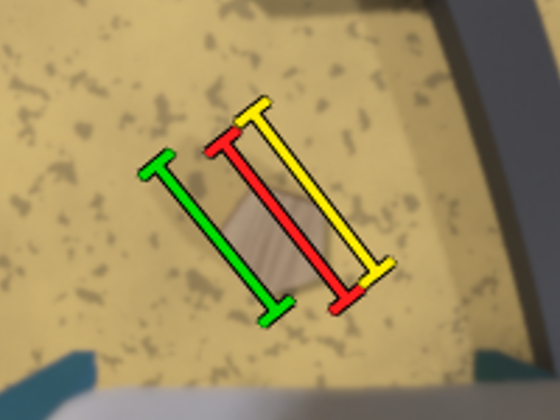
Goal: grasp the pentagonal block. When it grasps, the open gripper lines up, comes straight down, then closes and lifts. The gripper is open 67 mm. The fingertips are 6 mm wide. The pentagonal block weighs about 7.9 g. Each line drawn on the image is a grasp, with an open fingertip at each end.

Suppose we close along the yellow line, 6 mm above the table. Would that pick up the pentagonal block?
No.
